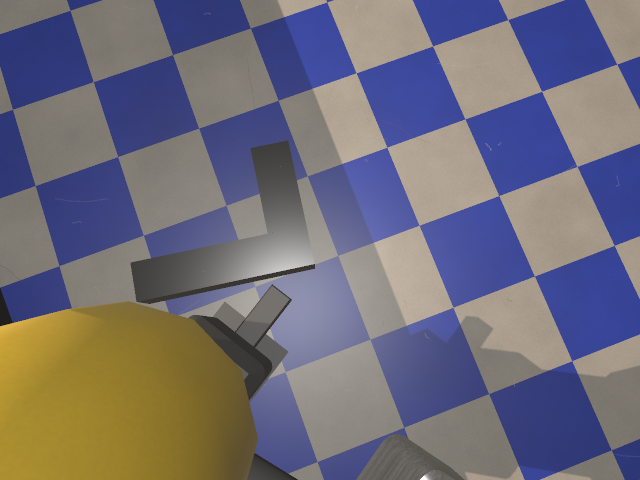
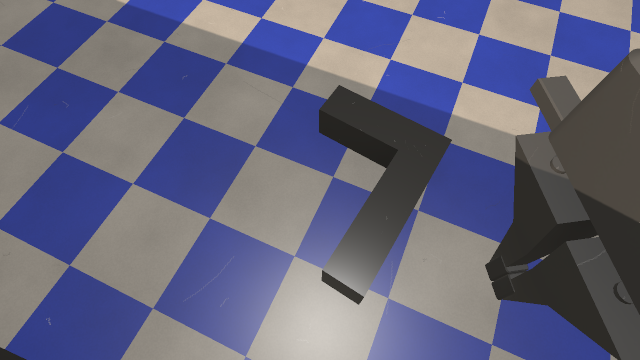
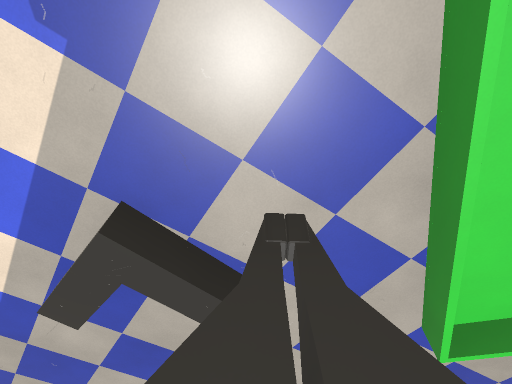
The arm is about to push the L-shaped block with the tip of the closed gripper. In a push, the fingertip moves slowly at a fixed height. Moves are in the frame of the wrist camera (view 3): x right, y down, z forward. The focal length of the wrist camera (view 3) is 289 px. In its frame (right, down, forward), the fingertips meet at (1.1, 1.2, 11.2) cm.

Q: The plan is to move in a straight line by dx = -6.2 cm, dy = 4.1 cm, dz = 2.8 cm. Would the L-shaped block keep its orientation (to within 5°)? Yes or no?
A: No

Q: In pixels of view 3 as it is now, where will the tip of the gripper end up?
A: (148, 301)

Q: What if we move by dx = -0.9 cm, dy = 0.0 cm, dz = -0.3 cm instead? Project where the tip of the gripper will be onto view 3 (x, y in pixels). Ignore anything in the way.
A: (261, 223)

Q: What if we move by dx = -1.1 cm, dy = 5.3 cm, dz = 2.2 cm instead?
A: (256, 330)

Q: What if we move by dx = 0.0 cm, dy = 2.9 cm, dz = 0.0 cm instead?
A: (284, 297)

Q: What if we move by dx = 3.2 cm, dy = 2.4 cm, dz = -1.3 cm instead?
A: (381, 295)
